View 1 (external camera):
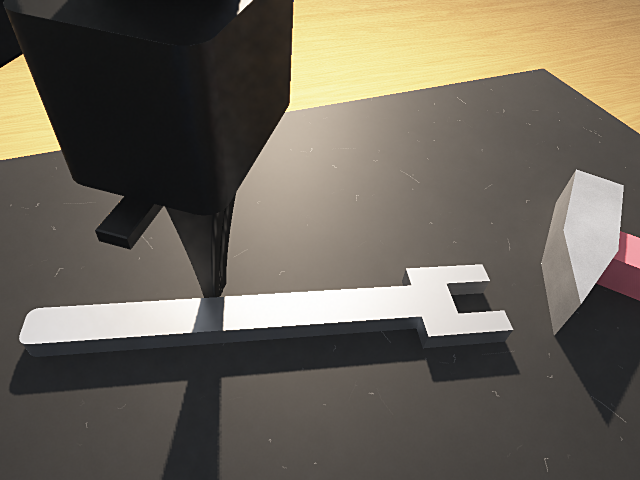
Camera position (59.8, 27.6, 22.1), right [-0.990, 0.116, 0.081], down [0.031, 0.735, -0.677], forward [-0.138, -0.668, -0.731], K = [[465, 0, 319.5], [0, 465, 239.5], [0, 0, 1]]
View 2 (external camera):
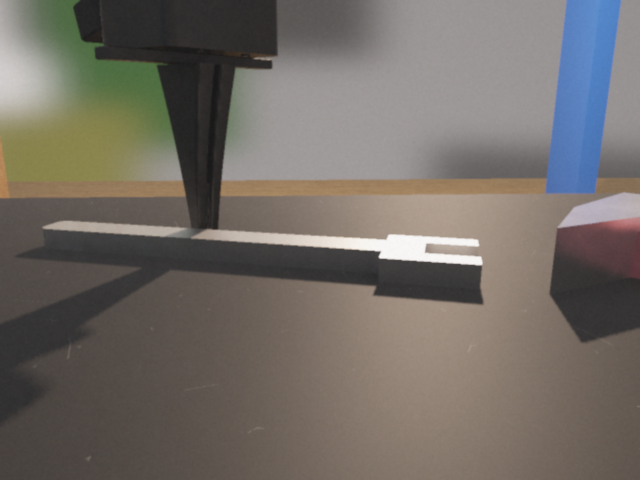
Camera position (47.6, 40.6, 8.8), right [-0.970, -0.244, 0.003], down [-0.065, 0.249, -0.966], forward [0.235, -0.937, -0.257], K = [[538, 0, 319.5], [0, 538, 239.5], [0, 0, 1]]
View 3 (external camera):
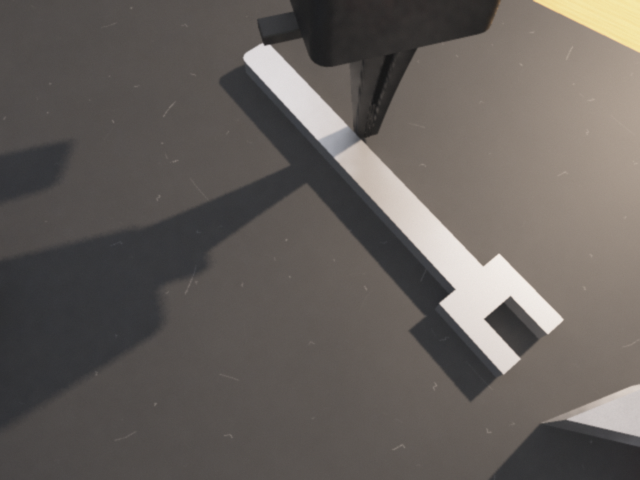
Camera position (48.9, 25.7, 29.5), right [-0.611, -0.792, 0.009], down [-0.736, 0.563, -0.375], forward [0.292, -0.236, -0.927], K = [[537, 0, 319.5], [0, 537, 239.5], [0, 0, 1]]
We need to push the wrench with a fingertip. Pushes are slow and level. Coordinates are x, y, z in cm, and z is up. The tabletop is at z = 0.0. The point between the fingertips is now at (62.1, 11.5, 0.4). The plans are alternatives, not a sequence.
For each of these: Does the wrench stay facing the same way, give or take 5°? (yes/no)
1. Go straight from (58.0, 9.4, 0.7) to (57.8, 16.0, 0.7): no
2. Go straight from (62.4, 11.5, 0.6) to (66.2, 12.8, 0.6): yes
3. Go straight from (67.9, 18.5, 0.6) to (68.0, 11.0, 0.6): no
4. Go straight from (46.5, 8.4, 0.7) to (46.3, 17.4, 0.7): no
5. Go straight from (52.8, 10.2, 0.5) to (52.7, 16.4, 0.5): no
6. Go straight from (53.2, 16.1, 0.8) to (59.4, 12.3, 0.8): yes
